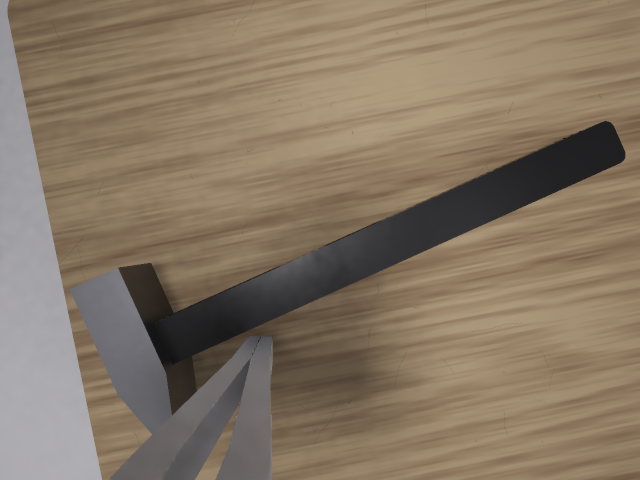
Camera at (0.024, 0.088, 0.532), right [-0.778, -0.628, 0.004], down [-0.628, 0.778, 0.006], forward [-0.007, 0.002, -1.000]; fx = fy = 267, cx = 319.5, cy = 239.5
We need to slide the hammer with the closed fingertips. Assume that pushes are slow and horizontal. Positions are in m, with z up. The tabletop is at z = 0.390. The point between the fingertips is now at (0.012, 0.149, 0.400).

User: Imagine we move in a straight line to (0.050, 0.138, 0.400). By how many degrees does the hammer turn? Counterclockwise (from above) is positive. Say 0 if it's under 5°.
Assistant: 33

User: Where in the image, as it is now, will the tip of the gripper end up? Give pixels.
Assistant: (215, 282)

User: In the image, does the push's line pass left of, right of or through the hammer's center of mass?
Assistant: Right of it

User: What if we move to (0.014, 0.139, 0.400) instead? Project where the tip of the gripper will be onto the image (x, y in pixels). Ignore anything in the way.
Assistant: (269, 330)
